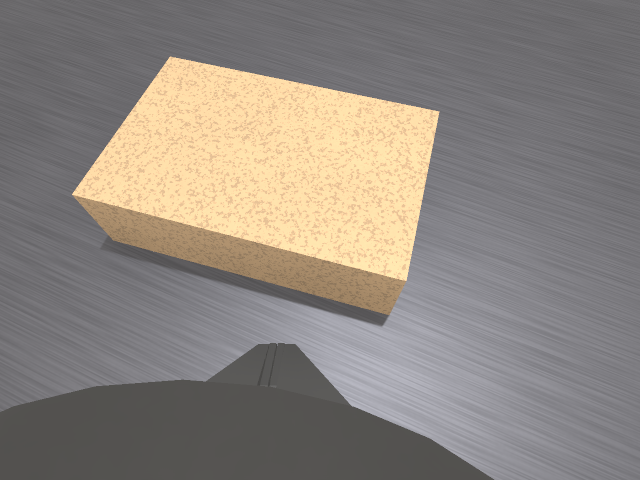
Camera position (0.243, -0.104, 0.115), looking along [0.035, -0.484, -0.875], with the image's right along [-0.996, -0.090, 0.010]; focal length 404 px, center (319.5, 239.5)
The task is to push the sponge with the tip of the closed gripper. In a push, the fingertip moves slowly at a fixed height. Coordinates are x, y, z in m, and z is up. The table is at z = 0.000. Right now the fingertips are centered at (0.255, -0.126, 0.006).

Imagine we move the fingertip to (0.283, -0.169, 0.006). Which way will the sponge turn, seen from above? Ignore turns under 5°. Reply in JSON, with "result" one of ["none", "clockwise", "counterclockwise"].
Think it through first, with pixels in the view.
The push goes from (277, 362) to (209, 215).
In the view, it goes mostly up.
The center of mass is at (272, 177). Projected to the push's height, it's at (274, 189).
The push's line passes left of the center of mass.
Pushing up, left of the center of mass, turns it clockwise.
Answer: {"result": "clockwise"}
